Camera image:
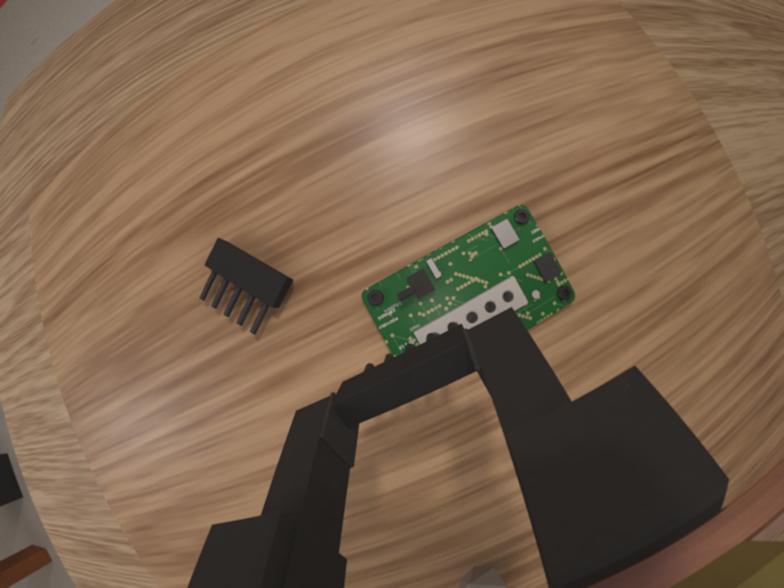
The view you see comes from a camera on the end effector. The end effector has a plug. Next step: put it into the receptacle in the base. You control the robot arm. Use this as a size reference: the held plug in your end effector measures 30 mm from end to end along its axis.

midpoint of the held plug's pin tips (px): [410, 347]
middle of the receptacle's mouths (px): [472, 317]
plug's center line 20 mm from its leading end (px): [405, 372]
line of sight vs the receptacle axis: 9 degrees
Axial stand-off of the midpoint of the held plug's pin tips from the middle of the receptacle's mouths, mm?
Hard to tell when looking along the axis: roughly 8 to 23 mm. A look from the side would settle it.
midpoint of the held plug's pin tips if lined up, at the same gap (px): [477, 317]
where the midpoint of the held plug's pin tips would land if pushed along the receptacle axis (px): [410, 345]
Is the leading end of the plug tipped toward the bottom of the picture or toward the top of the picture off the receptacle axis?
up
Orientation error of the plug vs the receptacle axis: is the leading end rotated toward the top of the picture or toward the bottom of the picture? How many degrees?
17 degrees up
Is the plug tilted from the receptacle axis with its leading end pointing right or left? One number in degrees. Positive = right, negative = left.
3
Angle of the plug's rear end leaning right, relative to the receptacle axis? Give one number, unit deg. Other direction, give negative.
-3
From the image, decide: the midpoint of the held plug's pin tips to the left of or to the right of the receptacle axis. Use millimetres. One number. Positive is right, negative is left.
-23
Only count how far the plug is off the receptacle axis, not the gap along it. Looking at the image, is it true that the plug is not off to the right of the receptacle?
Yes
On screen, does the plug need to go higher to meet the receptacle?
Yes
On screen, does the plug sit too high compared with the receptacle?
No
